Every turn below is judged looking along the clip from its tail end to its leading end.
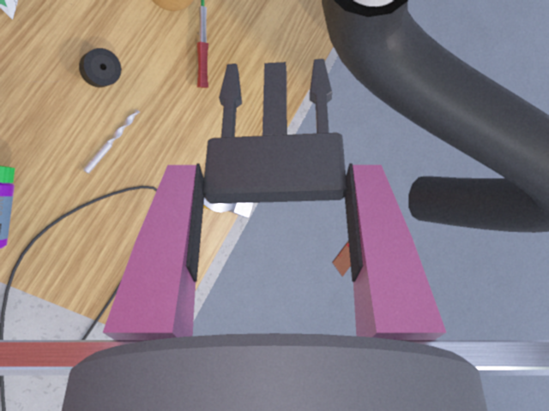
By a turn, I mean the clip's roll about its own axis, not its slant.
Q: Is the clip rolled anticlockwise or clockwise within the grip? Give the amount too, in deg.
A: anticlockwise, 5 deg
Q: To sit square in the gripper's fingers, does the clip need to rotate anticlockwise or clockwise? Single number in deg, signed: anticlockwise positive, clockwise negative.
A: -5
